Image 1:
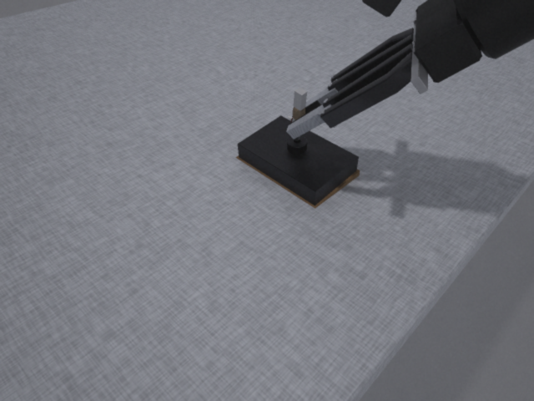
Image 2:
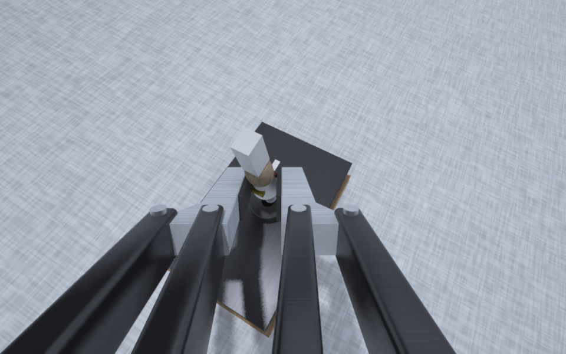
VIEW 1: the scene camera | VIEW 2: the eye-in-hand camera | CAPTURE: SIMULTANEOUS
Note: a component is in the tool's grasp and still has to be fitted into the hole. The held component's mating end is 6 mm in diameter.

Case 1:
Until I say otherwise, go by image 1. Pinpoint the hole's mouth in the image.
(297, 141)

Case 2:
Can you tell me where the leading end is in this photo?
(296, 138)

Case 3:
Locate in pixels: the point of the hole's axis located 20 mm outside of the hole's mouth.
(297, 123)

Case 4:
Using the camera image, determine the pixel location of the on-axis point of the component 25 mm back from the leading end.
(298, 118)

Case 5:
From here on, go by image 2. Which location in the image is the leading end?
(270, 197)

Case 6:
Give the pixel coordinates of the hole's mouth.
(267, 200)

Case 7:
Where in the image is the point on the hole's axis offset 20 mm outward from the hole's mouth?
(265, 183)

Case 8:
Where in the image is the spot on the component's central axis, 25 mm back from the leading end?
(262, 178)

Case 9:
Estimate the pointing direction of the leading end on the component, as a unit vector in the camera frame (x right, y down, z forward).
[0.10, 0.39, 0.91]

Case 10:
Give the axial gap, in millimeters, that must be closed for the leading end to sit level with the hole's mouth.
1.6 mm

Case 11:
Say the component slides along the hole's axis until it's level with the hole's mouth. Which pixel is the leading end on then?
(270, 198)

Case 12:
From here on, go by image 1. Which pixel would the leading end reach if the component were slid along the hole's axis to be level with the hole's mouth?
(296, 139)

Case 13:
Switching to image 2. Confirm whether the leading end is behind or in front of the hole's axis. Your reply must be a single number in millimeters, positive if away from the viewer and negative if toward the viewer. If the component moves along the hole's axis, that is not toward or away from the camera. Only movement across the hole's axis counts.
0.9

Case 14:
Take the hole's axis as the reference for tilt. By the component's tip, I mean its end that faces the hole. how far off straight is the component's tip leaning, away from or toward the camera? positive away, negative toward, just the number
+4°

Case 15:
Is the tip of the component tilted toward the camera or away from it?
away

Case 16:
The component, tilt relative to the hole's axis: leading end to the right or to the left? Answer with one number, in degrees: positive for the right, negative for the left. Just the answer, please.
6

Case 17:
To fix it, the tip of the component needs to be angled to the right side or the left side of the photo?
It needs to be angled to the left side.

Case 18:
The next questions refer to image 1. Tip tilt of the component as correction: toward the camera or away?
As correction, the tip should be tilted 7° toward the camera.

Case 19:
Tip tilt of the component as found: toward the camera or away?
As found, the tip is tilted 7° away from the camera.
